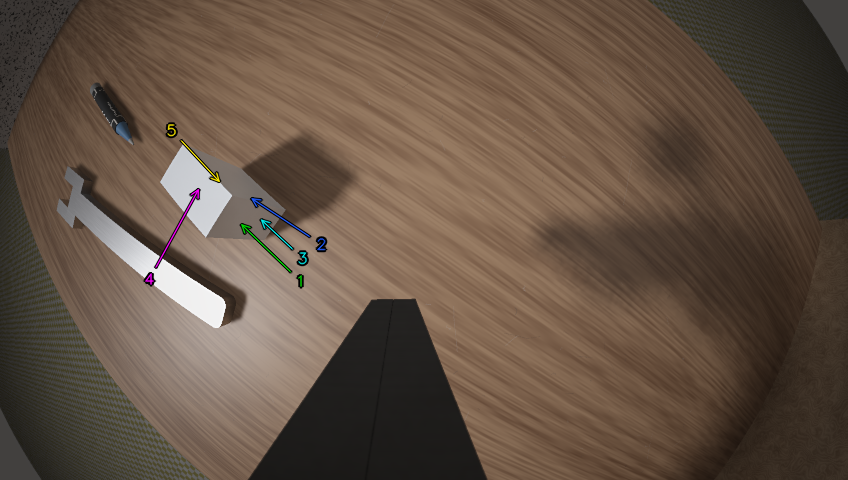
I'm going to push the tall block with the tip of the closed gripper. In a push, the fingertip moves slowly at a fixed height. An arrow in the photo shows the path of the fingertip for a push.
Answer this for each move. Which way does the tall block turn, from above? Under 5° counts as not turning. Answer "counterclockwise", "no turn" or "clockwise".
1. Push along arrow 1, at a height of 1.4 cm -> clockwise
